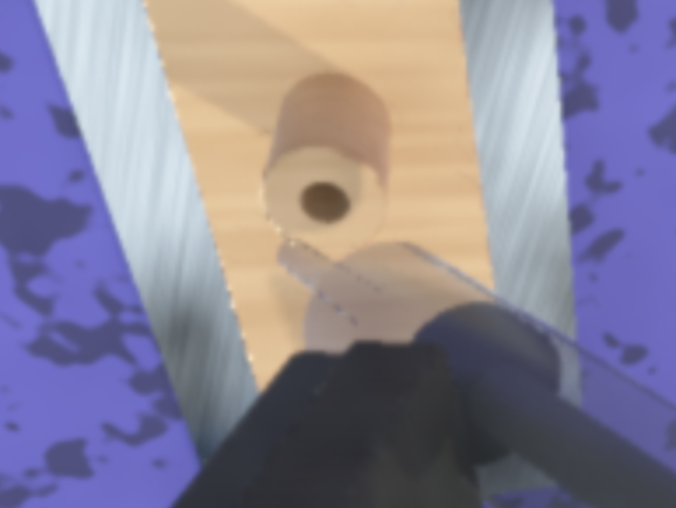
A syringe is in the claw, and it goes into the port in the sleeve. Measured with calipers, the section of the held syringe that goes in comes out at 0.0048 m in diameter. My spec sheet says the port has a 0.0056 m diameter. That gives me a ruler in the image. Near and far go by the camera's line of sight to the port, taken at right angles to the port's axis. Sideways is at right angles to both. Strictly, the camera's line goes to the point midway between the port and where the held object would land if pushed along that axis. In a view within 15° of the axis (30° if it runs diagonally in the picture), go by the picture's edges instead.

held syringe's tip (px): (292, 253)
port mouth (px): (325, 202)
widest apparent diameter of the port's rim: 51 px
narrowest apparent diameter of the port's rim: 41 px
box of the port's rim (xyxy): [299, 181, 350, 223]
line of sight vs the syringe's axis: 34°
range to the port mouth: 14.3 cm
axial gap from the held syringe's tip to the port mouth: 3.9 mm
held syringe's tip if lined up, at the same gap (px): (322, 217)
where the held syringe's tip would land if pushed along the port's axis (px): (295, 238)
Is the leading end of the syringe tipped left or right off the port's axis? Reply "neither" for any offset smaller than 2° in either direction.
left
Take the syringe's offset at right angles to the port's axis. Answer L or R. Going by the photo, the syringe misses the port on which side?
L
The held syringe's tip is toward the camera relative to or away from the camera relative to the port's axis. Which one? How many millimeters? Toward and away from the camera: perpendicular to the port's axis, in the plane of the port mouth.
5.7 mm away
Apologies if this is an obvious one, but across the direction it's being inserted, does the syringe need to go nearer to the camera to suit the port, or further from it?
nearer
